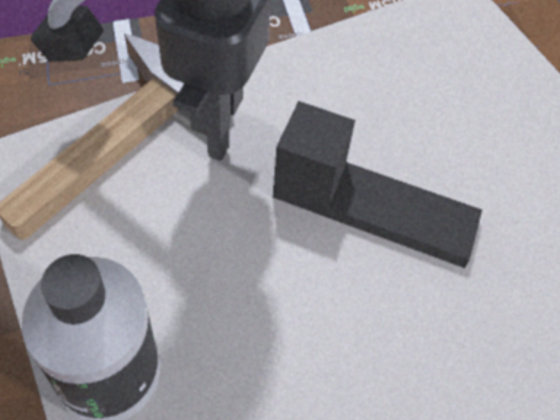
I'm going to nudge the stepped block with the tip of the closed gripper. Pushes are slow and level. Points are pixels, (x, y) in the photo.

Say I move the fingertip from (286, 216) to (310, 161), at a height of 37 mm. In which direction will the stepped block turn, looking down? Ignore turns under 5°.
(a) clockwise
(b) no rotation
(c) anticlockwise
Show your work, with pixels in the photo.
In the photo, it goes mostly up.
The center of mass is at (343, 178). Projected to the push's height, it's at (345, 168).
The push's line passes left of the center of mass.
Pushing up, left of the center of mass, turns it clockwise.
Answer: a
